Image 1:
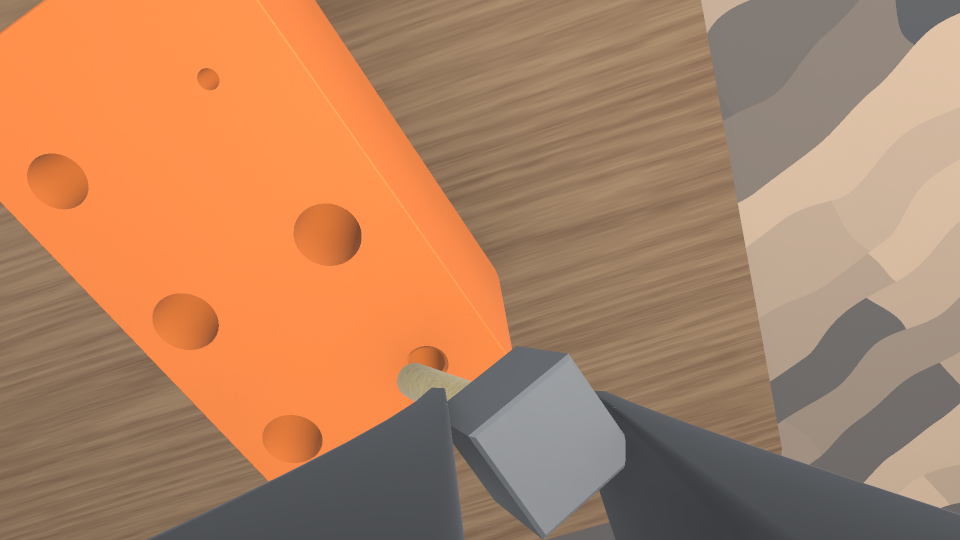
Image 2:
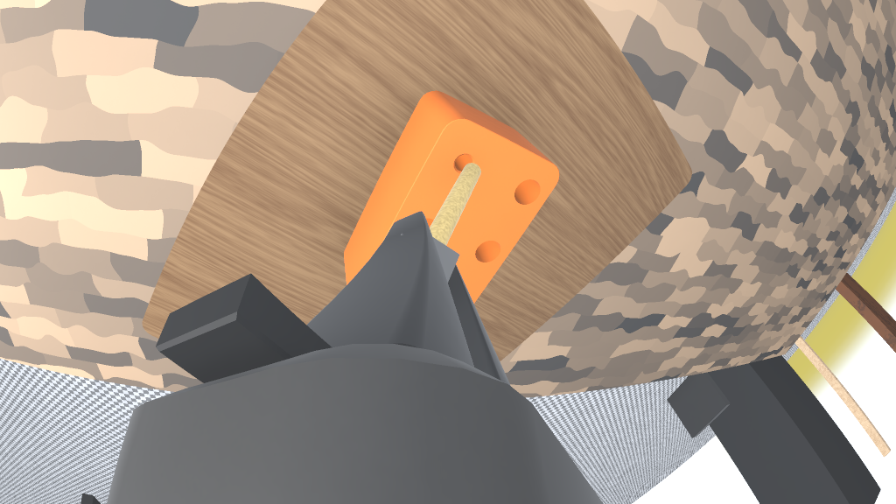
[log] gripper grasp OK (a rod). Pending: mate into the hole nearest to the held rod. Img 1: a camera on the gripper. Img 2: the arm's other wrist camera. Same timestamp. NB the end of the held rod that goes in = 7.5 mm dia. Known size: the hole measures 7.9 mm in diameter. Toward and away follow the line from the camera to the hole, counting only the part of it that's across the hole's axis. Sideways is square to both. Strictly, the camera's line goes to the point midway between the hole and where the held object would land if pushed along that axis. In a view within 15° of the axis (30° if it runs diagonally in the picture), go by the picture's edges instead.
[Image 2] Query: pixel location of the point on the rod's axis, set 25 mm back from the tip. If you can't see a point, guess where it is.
(457, 199)

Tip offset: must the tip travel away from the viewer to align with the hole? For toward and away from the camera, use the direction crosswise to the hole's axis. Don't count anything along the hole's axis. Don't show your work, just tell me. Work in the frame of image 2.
no

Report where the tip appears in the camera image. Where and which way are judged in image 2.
(472, 171)

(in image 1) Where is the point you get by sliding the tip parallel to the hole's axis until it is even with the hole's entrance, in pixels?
(414, 369)

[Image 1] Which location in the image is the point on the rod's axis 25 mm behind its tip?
(442, 393)

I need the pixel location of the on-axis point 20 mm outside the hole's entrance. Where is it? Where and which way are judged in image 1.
(426, 420)

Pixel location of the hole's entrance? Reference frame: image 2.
(464, 163)

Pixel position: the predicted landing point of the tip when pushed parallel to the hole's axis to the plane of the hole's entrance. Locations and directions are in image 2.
(469, 166)

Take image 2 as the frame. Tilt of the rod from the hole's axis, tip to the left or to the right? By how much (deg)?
26 degrees right

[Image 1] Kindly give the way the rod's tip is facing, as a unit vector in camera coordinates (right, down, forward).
[-0.28, 0.05, 0.96]

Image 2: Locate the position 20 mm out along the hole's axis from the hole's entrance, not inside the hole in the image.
(479, 184)

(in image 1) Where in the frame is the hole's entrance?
(426, 364)

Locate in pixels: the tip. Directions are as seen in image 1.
(414, 380)

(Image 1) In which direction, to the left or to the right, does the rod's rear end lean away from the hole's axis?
right

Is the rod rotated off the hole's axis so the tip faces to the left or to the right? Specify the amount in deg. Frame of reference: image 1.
12 degrees left

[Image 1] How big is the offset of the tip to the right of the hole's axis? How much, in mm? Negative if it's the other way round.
-3

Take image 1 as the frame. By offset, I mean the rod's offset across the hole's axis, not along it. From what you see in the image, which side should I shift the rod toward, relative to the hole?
The right
